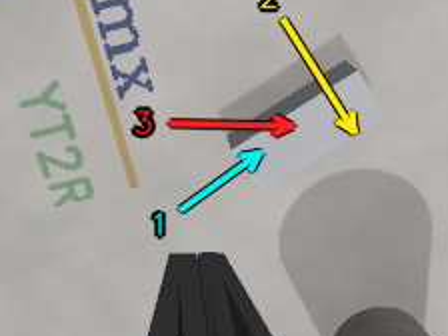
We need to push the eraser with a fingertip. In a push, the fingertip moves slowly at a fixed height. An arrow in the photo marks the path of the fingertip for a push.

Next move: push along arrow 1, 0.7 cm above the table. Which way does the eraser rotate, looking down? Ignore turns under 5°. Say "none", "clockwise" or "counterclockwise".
none
